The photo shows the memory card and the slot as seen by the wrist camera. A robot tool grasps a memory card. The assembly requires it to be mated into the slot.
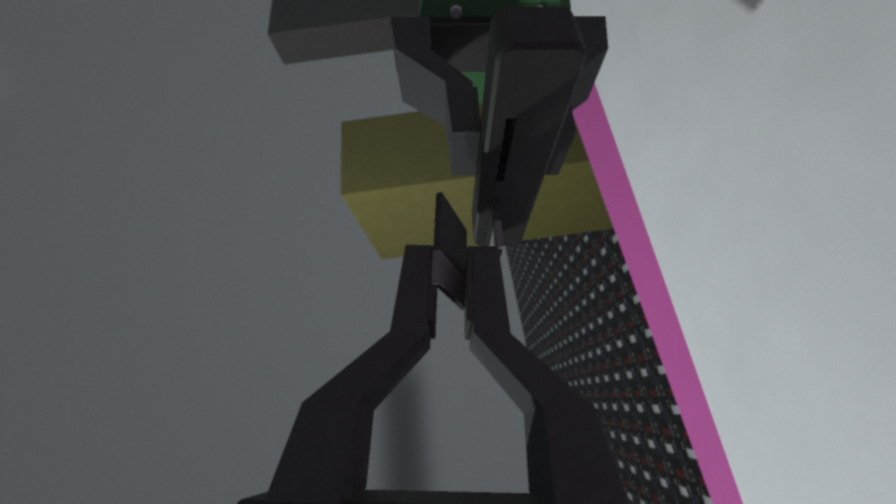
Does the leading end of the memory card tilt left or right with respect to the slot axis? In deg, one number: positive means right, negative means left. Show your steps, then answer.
Leading end at (452, 212)
30 mm back along its center line: (451, 291)
If it were straight, that would be at (454, 291)
The difference has a component of 3.3 px left
At about 3.22 px/mm, that's 3.3 / 3.22 = 1.0 mm
Its tail end leans asin(1.0 / 30) = 2° that way, so its leading end points right
Answer: +2
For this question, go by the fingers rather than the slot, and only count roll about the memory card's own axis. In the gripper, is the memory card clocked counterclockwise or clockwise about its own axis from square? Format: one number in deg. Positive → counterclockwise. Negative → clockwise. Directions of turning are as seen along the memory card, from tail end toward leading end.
+22
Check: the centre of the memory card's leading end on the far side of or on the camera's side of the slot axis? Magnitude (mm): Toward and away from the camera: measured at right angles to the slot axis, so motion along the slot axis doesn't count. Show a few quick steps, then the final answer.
Leading end at (452, 212), slot at (504, 153)
Gap along the axis ≈ 3.9 mm
Pushed straight in, it lands at (452, 203)
Its miss has a component of 44.8 px away from the camera
Scale that way ≈ 2.08 px/mm
Offset = 44.8 / 2.08 = 21.5 mm
Answer: Far side, 21.5 mm
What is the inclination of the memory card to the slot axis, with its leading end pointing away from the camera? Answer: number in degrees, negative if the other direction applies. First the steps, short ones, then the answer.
Leading end at (452, 212)
30 mm back along its center line: (451, 291)
If it were straight, that would be at (454, 291)
The difference has a component of 0.3 px away from the camera
At about 1.32 px/mm, that's 0.3 / 1.32 = 0.2 mm
Its tail end leans asin(0.2 / 30) = 0° that way
Answer: 0
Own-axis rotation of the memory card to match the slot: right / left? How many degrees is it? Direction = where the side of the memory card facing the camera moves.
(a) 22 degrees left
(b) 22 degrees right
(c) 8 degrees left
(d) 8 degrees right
b
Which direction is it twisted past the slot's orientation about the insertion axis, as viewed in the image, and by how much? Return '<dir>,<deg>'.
counterclockwise,22
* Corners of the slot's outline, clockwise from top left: (506, 118), (516, 118), (503, 181), (495, 181)
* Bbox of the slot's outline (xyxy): [495, 118, 516, 181]
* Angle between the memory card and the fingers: 0 degrees
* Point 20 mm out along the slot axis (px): (511, 207)
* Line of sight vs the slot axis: 45 degrees
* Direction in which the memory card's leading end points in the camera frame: [0.02, -0.88, 0.48]
